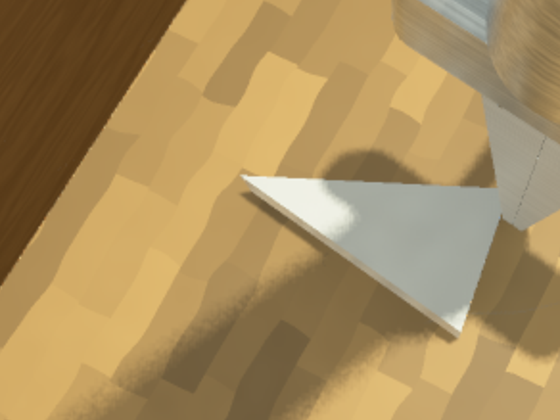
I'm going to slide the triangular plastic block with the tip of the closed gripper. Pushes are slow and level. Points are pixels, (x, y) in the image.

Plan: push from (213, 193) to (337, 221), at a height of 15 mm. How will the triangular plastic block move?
It slides, and turns clockwise by about 15° (seen from above).
